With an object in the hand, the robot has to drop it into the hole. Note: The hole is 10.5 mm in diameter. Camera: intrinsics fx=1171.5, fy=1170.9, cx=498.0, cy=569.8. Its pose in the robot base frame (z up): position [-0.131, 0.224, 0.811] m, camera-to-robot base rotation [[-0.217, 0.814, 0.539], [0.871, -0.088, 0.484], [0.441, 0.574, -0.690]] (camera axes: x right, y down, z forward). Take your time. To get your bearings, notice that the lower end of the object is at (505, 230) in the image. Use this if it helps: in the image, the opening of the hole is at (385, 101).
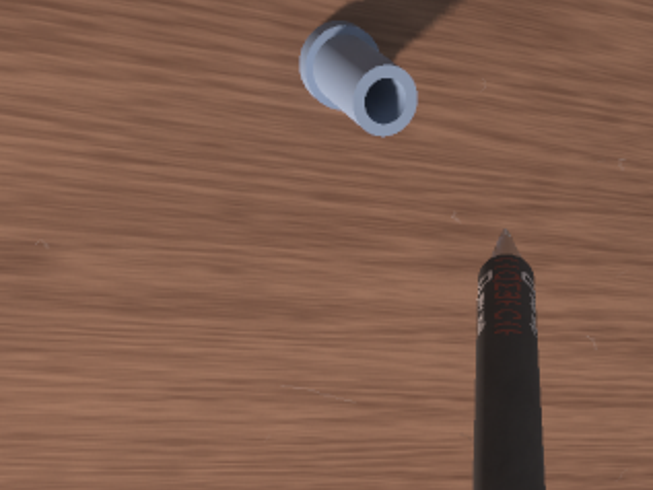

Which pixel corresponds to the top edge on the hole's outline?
(384, 78)
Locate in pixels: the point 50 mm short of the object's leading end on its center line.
(507, 370)
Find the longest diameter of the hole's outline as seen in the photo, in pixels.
47 px
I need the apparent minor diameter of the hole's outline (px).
41 px
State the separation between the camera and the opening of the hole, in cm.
29.7 cm
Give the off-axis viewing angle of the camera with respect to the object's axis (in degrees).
25°
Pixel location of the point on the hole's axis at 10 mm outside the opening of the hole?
(401, 114)
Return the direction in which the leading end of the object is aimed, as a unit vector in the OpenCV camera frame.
[0.00, -0.65, 0.76]
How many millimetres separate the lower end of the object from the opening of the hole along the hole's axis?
76.6 mm
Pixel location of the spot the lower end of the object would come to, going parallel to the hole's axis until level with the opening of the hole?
(358, 107)
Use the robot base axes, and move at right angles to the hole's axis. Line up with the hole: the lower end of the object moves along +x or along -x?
-x
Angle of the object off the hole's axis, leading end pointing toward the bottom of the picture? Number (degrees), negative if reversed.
-1
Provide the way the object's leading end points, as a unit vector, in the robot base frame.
[-0.13, 0.42, -0.90]
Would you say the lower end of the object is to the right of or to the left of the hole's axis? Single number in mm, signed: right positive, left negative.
-6.7
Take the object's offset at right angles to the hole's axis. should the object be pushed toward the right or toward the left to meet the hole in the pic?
toward the right
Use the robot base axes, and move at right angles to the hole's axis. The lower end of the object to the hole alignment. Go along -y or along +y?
+y
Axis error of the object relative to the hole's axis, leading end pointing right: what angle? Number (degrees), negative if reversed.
26
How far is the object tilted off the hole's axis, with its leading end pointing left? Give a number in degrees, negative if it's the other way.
-26
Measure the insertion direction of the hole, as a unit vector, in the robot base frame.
[0.00, 0.00, -1.00]
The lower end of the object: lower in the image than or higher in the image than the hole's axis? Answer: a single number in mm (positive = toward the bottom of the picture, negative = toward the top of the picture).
0.5
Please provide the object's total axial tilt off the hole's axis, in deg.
26°
